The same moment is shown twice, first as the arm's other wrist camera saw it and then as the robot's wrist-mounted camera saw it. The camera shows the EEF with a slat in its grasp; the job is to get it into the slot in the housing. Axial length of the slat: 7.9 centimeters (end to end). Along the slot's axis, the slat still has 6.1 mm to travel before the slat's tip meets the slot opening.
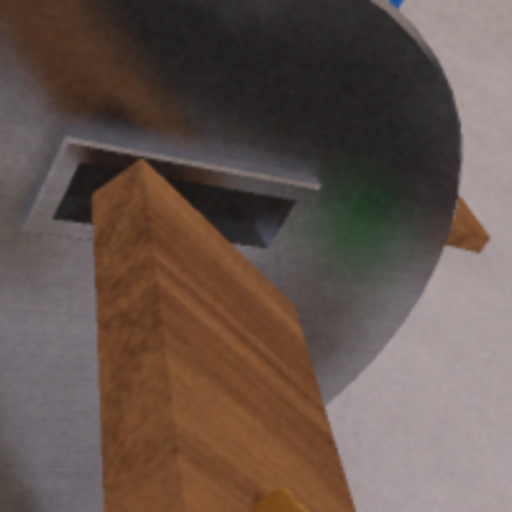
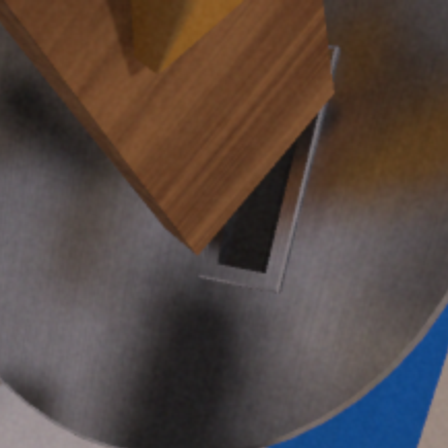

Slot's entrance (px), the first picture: (182, 209)
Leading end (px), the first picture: (199, 252)
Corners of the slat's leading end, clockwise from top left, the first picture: (91, 193), (141, 156), (293, 303), (248, 334)
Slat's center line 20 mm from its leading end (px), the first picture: (224, 387)
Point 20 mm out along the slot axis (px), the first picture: (245, 337)
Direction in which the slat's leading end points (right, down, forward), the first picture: [-0.18, -0.52, 0.84]
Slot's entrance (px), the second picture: (263, 168)
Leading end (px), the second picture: (246, 163)
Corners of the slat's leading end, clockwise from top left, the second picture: (297, 67), (334, 93), (197, 256), (165, 228)
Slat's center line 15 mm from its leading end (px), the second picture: (225, 111)
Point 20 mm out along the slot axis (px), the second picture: (229, 141)
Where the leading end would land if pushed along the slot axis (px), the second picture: (256, 170)
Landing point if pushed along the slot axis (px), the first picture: (181, 216)
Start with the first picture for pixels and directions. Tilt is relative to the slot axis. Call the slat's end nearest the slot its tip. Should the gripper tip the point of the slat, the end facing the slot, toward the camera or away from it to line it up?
Toward the camera
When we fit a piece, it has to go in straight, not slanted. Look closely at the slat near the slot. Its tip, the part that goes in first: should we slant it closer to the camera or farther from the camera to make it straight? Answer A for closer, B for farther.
A
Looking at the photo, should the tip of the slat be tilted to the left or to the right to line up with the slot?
To the left.
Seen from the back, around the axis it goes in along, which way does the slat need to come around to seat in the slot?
Counterclockwise
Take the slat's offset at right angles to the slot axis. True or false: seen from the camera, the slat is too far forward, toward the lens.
False
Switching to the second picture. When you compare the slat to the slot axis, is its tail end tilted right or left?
Right
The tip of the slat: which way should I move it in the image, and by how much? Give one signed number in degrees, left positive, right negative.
-3°
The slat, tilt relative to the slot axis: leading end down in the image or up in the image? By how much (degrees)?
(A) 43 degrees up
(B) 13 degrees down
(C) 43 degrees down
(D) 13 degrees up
B
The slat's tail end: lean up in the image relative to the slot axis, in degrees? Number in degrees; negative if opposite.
13
